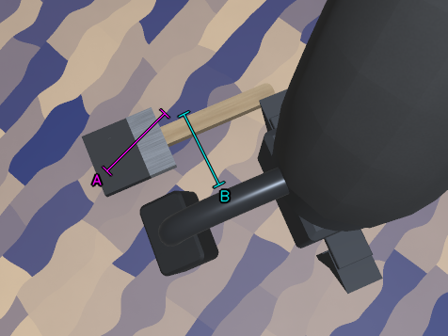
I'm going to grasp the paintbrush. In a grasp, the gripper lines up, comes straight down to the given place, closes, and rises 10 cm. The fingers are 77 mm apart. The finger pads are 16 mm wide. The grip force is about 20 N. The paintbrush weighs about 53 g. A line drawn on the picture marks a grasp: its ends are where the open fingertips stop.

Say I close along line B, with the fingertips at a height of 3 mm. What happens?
It's held firmly, and lifts cleanly.
